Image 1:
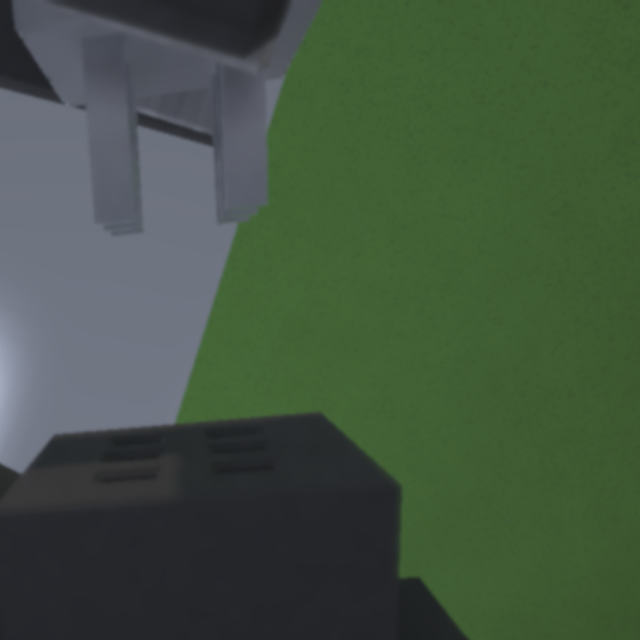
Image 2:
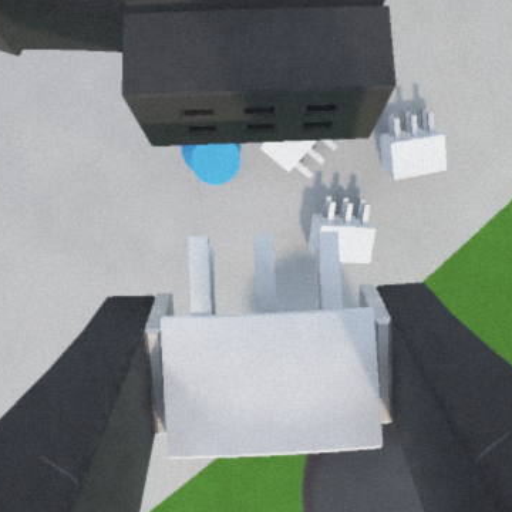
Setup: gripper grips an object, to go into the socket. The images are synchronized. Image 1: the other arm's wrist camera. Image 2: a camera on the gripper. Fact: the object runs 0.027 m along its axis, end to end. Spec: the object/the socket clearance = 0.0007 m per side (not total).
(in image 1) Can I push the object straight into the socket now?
Yes. It's lined up and straight, so guide it straight in.
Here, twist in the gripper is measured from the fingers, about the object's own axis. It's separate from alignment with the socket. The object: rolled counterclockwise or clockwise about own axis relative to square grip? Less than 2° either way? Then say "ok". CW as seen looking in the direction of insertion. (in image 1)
ok
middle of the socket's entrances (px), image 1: (185, 451)
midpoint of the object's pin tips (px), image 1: (179, 222)
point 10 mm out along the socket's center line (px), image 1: (179, 310)
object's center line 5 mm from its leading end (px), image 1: (176, 141)
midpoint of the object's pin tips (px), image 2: (263, 239)
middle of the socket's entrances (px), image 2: (259, 121)
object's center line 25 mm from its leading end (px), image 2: (274, 433)
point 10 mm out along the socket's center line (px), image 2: (262, 195)
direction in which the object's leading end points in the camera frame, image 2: [-0.06, -0.96, 0.26]
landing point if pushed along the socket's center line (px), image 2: (258, 121)
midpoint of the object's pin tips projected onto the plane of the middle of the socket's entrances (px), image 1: (190, 451)
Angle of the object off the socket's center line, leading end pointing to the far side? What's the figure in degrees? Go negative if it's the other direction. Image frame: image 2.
0
